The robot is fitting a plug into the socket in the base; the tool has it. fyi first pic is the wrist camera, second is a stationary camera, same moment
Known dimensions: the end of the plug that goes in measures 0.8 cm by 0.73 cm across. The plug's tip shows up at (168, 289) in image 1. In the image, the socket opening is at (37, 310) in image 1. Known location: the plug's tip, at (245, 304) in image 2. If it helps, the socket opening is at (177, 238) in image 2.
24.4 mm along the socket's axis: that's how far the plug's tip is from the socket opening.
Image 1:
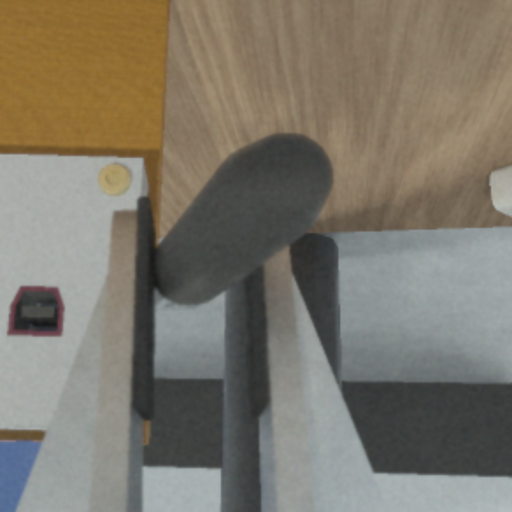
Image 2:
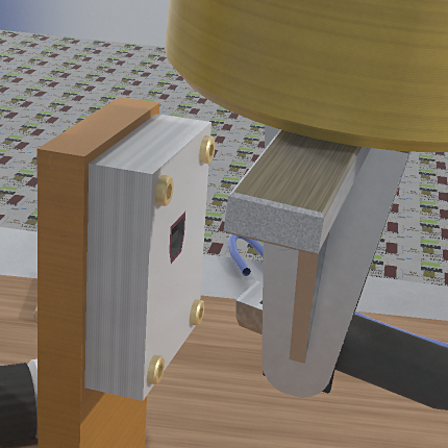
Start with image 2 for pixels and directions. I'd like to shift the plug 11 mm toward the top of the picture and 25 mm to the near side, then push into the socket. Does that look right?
No. That move goes the wrong way. Swing the plug's rear end 8° toward the top of the picture and 15° to the far side, pivoting on its leading end. Twist it 10° clockwise, as seen from its rear end. Shift the plug 11 mm toward the top of the picture and 25 mm to the far side. Then slide it straight in.
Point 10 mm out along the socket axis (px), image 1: (24, 300)
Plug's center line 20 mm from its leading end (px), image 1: (203, 255)
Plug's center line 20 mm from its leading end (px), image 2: (331, 336)
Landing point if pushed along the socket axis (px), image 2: (135, 282)
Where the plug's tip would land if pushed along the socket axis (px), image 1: (174, 318)
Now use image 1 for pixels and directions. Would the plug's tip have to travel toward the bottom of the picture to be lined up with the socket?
No
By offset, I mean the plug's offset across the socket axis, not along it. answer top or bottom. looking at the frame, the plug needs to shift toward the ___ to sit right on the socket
top
